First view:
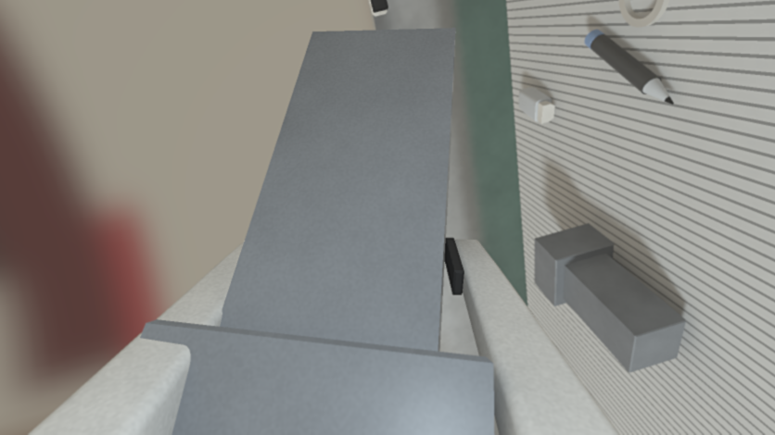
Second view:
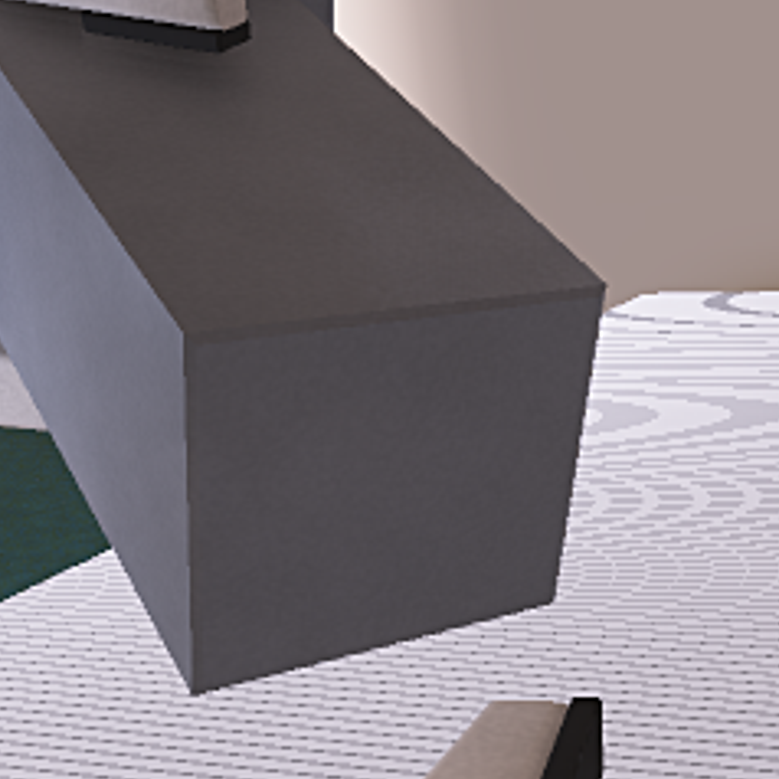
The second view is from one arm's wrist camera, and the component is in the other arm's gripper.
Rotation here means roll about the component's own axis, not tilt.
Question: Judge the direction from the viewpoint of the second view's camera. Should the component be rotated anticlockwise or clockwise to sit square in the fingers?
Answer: anticlockwise
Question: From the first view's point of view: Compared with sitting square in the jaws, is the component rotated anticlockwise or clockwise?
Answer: anticlockwise
